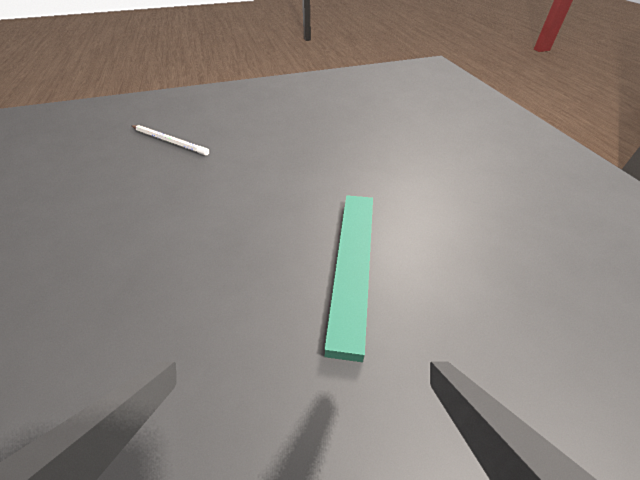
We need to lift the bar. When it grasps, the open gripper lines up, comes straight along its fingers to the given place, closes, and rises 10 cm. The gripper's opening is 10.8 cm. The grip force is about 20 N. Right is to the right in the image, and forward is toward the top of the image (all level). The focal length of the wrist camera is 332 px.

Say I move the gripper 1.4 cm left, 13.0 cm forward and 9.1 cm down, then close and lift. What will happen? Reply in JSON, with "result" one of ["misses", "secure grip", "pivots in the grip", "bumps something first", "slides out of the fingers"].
{"result": "bumps something first"}

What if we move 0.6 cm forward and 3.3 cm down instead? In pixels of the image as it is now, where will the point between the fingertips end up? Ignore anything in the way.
[306, 385]

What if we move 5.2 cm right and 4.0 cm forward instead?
[408, 293]
